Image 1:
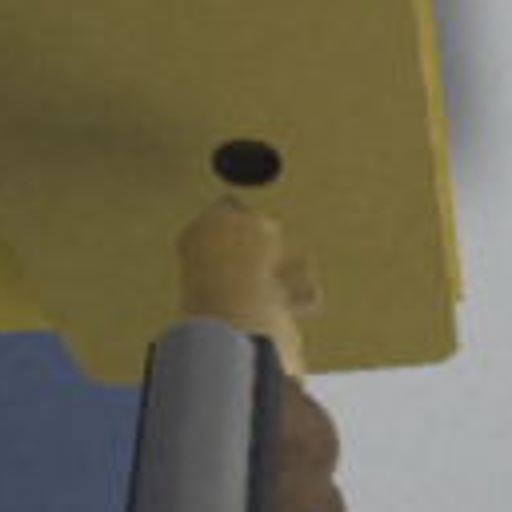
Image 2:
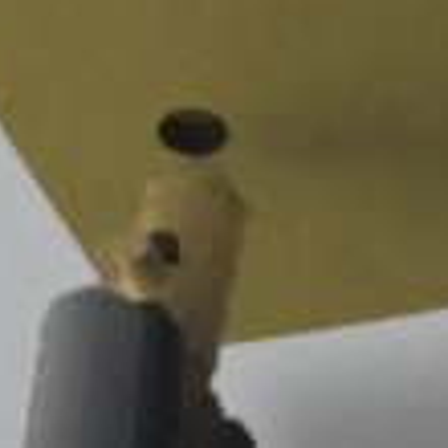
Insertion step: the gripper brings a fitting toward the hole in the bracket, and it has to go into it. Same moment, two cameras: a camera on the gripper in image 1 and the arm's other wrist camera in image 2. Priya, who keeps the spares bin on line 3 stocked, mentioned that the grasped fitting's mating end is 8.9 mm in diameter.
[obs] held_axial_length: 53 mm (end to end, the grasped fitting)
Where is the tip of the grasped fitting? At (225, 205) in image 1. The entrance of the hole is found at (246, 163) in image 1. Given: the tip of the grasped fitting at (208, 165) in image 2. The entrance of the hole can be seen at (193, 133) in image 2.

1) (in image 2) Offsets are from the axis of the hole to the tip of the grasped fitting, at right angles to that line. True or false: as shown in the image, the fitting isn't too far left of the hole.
True

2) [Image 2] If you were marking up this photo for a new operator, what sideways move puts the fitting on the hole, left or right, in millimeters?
Left, 2.1 mm

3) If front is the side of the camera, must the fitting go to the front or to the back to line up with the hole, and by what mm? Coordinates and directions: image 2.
To the back, 1.4 mm.

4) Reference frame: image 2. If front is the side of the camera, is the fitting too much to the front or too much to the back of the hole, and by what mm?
Too much to the front, 1.4 mm.

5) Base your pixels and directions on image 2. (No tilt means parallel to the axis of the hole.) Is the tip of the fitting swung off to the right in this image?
Yes.

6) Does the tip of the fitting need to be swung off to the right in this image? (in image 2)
No.
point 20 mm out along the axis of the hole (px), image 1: (236, 285)
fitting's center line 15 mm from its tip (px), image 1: (236, 298)
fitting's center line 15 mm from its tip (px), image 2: (182, 262)
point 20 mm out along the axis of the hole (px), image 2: (184, 256)
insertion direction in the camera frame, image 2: [0.00, -0.60, 0.80]
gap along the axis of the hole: 6.6 mm
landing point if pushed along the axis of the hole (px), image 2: (210, 126)
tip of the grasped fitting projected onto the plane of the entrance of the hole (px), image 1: (229, 168)

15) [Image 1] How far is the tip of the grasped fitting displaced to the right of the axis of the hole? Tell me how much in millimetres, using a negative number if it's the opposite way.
-2.3

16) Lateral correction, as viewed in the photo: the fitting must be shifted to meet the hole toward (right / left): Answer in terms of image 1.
Right
